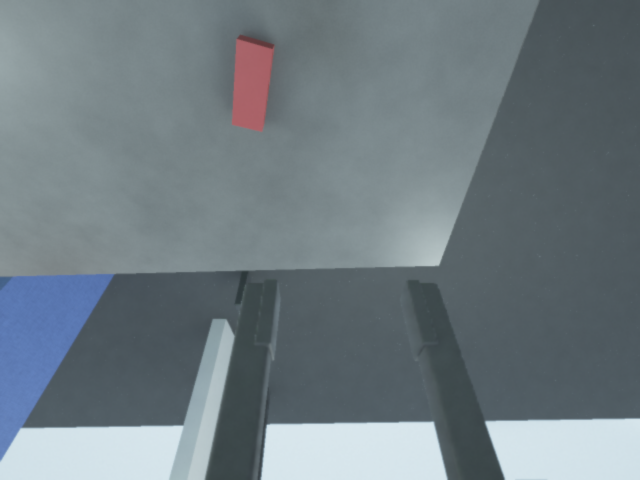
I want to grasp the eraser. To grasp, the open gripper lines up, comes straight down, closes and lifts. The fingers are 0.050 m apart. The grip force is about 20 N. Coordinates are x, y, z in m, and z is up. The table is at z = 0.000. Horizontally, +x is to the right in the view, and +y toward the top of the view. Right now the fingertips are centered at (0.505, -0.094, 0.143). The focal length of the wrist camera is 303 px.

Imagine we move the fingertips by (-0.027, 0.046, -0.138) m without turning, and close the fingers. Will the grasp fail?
Yes
